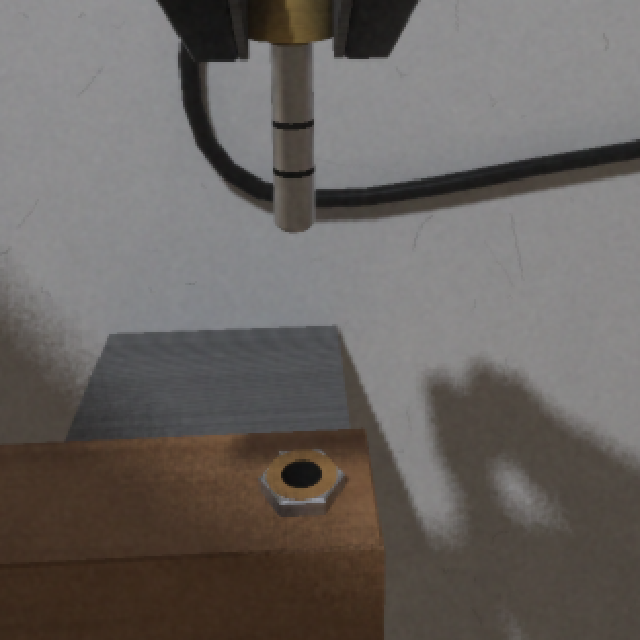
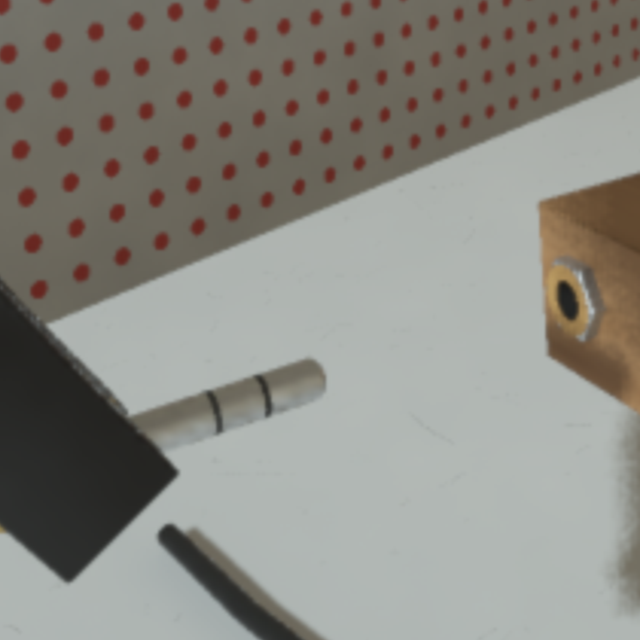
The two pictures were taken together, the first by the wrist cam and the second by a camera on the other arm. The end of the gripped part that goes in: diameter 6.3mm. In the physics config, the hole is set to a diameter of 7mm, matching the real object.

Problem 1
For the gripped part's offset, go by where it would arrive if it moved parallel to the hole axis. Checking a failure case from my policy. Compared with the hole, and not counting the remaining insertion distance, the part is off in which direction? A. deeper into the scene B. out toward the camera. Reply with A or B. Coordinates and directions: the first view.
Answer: B
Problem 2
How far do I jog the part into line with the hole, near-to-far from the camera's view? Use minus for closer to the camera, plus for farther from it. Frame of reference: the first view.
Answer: +1.4 mm
